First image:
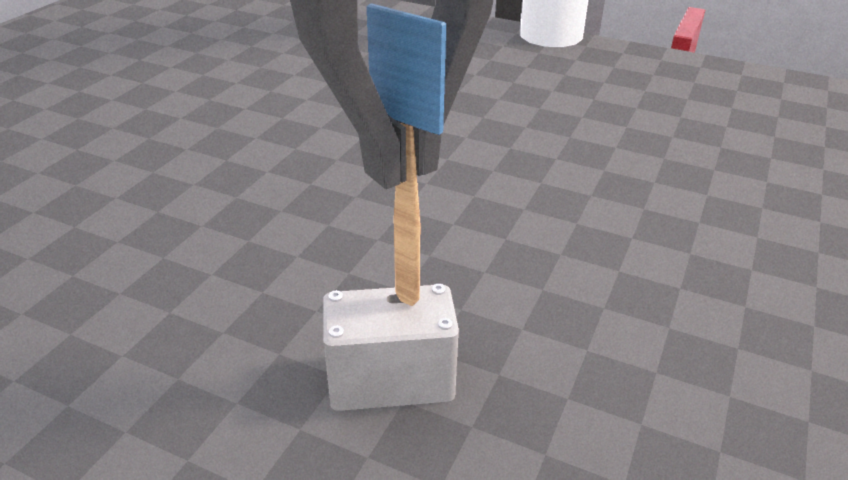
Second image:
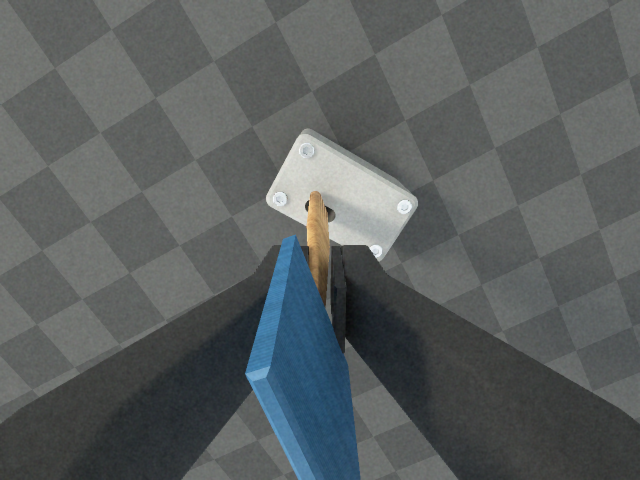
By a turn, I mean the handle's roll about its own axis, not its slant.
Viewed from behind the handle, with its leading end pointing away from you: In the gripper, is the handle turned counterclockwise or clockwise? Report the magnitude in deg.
counterclockwise, 20.0 deg
